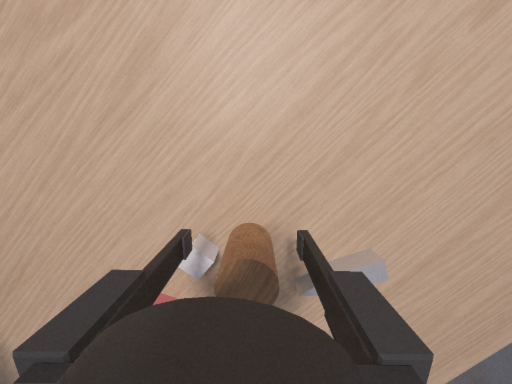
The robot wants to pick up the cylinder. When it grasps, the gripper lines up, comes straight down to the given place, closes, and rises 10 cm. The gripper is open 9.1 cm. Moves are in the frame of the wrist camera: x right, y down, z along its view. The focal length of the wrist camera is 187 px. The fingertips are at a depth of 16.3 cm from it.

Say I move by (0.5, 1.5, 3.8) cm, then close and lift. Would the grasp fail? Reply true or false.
false

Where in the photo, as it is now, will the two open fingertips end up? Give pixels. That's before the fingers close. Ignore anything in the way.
(208, 244) and (293, 244)

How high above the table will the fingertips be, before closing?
3.0 cm
